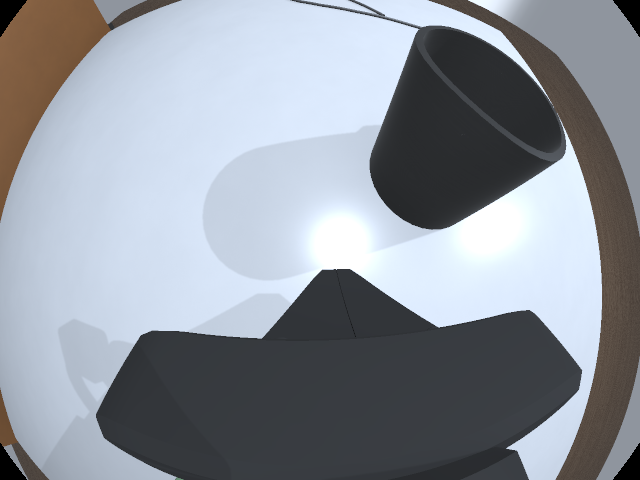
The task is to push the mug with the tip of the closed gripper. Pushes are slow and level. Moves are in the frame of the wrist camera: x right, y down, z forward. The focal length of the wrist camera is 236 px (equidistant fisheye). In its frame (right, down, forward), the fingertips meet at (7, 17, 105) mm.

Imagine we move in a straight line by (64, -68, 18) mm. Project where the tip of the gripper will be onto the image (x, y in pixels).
(439, 155)

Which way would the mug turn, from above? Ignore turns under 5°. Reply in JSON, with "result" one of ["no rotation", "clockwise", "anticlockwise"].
{"result": "no rotation"}

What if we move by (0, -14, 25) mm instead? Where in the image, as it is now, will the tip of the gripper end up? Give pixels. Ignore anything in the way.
(332, 245)

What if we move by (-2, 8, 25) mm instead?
(328, 284)

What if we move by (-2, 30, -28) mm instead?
(335, 368)

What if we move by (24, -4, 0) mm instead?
(387, 267)
